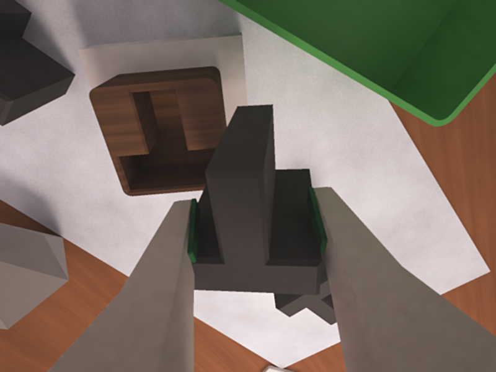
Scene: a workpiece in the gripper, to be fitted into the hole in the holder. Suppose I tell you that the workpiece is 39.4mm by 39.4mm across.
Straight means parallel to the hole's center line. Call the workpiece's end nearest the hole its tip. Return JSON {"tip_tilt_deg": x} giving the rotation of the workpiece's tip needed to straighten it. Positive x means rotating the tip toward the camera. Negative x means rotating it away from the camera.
{"tip_tilt_deg": -2}
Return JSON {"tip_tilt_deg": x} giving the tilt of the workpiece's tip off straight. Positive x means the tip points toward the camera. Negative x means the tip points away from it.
{"tip_tilt_deg": 2}
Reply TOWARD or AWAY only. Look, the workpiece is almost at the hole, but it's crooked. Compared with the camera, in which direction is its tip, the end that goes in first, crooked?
TOWARD
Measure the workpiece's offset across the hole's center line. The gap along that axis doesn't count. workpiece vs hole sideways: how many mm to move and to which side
38 mm, left
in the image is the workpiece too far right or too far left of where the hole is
too far right
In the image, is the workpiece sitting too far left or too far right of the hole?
Right
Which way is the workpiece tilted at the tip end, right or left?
Right
